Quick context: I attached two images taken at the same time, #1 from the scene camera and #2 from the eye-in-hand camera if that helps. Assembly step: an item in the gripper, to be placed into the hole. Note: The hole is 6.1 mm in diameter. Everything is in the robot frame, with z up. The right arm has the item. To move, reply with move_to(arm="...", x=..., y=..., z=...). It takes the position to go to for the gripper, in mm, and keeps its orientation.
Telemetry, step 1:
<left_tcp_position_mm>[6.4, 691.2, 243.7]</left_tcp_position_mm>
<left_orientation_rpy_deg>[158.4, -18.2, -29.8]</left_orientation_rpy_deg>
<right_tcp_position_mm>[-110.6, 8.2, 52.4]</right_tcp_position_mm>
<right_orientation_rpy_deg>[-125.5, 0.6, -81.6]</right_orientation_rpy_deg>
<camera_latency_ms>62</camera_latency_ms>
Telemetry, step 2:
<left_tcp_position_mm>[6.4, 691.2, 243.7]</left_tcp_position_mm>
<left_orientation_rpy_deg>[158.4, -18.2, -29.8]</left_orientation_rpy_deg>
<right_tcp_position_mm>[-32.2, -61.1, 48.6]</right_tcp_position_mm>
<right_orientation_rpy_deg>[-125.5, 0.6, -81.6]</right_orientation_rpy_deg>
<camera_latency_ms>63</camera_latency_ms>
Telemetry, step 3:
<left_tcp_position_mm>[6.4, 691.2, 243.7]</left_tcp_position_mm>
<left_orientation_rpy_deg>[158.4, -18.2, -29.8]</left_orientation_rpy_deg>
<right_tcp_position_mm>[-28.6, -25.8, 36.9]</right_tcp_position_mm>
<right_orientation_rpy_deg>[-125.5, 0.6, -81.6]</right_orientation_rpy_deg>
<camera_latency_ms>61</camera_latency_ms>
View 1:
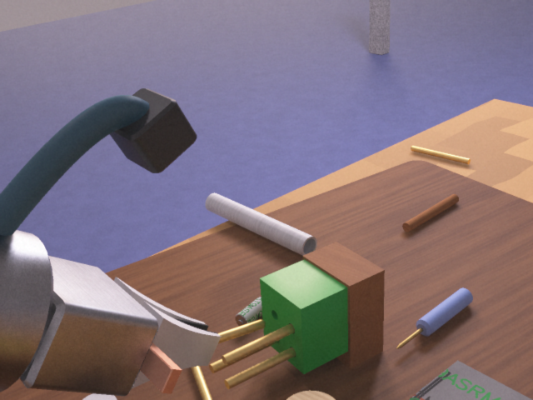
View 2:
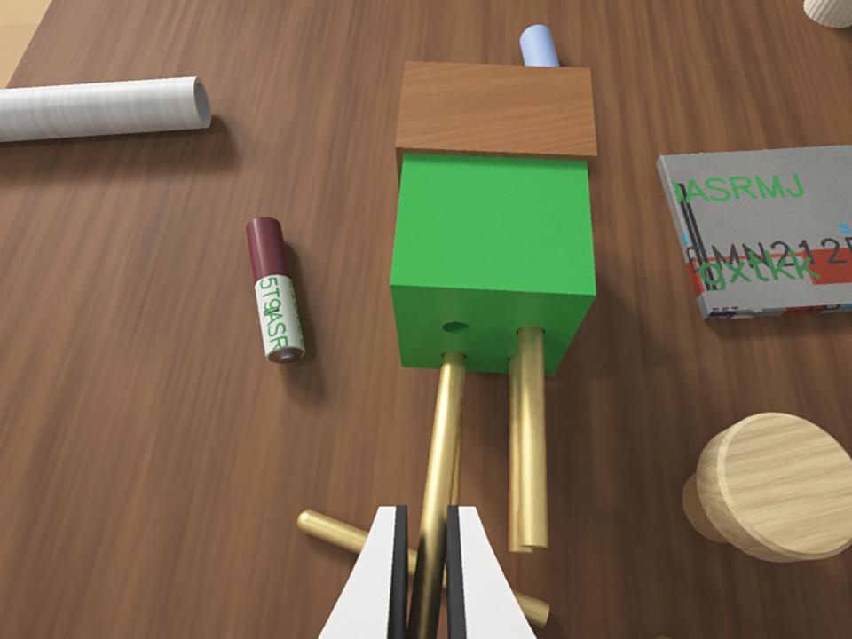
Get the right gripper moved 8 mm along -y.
move_to(arm="right", x=-28.6, y=-33.8, z=36.9)
